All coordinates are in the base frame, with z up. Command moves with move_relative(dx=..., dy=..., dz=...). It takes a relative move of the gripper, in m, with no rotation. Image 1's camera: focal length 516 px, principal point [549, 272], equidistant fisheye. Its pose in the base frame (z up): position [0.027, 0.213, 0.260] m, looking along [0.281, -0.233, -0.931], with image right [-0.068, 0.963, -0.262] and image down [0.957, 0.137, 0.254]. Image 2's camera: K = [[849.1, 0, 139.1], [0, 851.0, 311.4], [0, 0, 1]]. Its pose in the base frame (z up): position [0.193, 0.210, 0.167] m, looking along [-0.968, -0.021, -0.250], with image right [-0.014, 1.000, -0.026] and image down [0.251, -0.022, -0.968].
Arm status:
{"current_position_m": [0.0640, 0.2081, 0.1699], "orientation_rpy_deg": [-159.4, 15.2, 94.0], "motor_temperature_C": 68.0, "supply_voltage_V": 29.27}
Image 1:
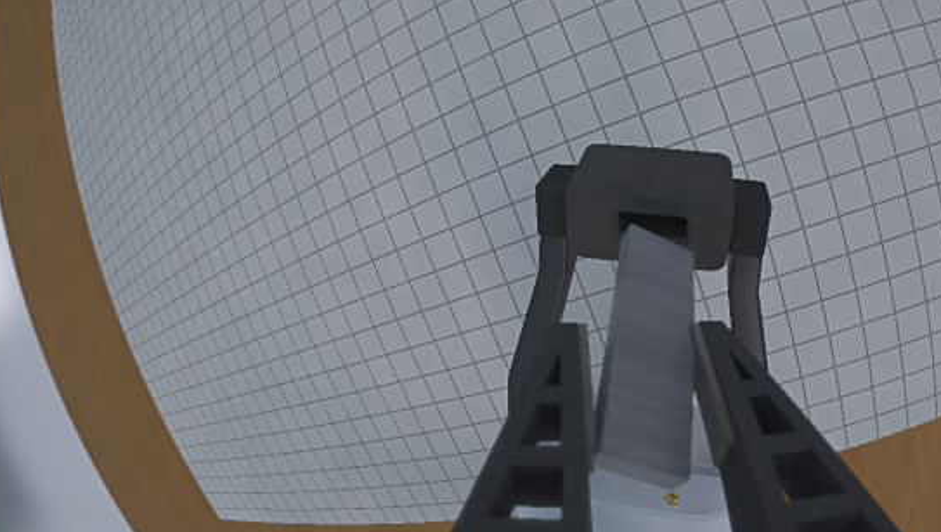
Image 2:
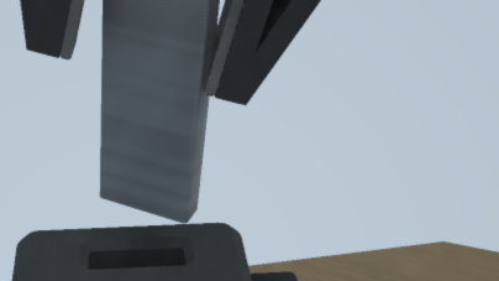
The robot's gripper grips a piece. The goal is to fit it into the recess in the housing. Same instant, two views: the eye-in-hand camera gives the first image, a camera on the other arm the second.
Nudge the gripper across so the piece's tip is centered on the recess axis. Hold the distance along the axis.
move_relative(dx=0.0014, dy=-0.0023, dz=-0.0006)
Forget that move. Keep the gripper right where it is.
move_relative(dx=0.0000, dy=0.0000, dz=0.0000)
